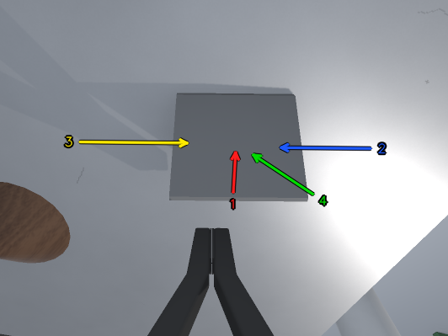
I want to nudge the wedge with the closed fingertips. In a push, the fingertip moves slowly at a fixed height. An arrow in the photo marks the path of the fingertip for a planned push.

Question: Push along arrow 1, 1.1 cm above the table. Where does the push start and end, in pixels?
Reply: From [233, 192] to [235, 152]

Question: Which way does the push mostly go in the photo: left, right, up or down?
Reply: up

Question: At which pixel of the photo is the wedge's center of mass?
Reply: [235, 146]

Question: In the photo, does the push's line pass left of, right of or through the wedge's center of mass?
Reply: Through it

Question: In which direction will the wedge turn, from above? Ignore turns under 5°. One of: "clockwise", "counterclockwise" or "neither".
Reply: neither
